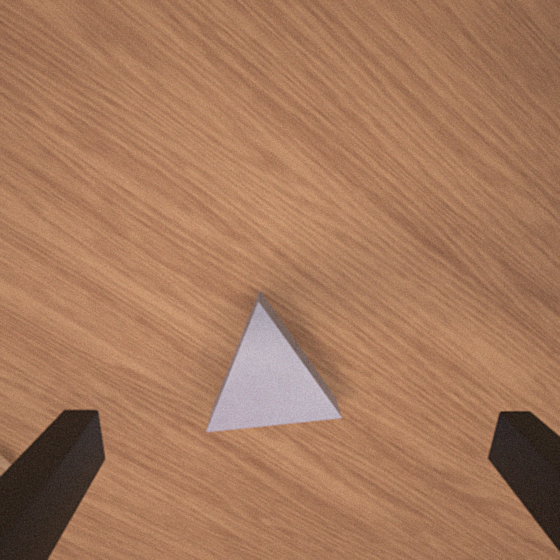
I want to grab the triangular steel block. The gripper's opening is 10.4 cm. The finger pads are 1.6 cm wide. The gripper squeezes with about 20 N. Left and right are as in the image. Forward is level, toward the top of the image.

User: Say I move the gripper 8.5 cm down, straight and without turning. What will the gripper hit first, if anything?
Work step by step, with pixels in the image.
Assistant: Path of the gripper's tip: [301, 435] to [286, 312]
Height above the table: 7.6 cm to -1.0 cm
After 7.6 cm, a finger hits the table at [409, 336].
Answer: The table

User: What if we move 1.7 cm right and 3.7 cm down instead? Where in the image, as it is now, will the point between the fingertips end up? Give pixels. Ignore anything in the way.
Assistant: [339, 360]

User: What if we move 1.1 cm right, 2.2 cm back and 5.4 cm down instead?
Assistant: [315, 385]

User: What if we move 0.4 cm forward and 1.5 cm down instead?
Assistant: [297, 387]

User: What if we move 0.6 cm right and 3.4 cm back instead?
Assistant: [321, 530]
